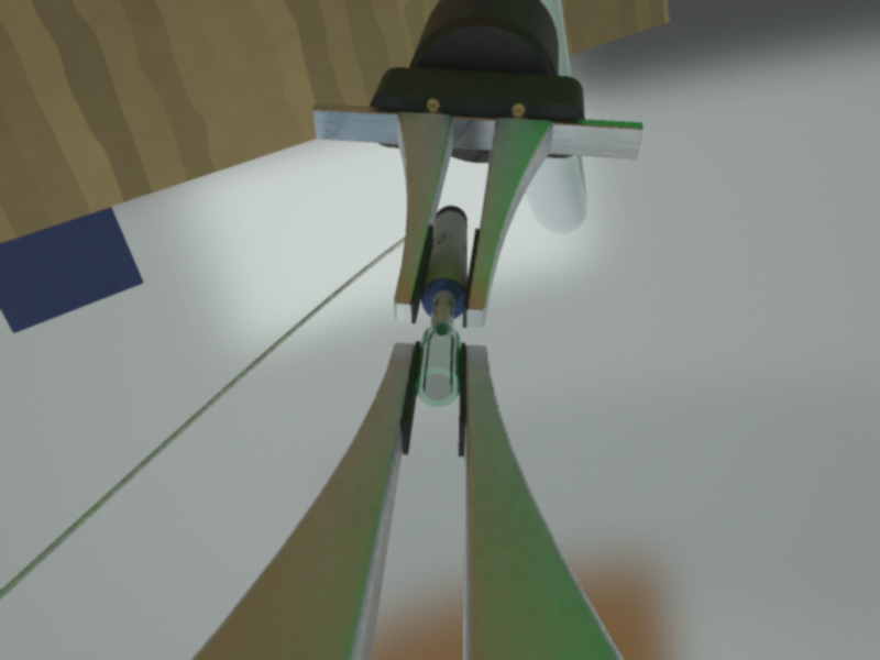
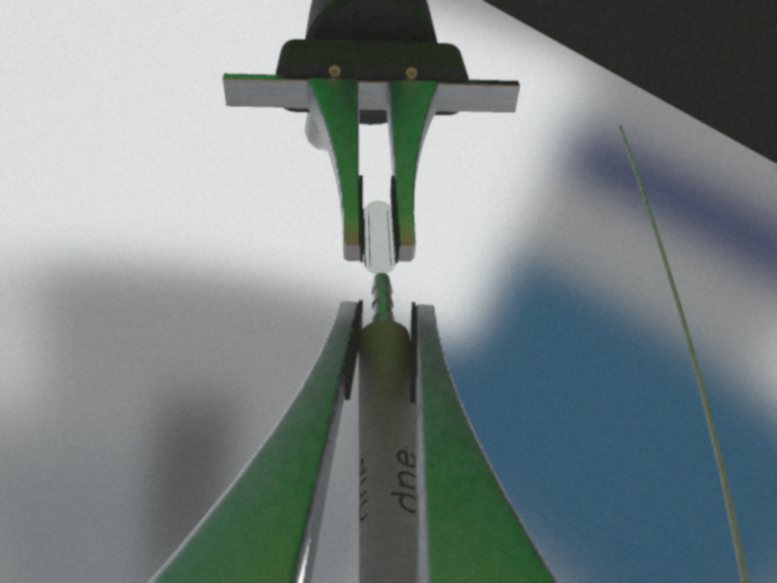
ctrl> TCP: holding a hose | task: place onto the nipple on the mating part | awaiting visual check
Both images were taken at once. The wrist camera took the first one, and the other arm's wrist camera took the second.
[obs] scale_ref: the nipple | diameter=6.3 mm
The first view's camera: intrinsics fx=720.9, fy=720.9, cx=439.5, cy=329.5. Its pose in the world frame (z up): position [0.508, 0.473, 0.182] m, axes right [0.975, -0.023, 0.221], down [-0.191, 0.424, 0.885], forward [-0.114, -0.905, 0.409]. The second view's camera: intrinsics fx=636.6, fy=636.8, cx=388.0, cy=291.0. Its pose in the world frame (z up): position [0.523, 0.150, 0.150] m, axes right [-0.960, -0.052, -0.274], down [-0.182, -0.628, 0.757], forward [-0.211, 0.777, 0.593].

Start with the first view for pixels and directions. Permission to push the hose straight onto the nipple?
Yes. It's lined up and straight, so push it straight on.
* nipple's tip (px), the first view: (441, 330)
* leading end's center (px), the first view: (441, 340)
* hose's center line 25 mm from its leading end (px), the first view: (437, 384)
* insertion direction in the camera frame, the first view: [0.03, -0.38, 0.93]
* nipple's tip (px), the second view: (381, 278)
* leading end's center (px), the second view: (380, 262)
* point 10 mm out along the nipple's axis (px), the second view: (380, 257)
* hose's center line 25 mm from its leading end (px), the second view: (378, 215)
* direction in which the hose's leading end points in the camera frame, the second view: [0.04, 0.67, -0.74]
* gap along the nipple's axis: 7.4 mm
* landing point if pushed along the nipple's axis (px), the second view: (381, 278)
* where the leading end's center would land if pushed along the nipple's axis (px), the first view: (442, 330)
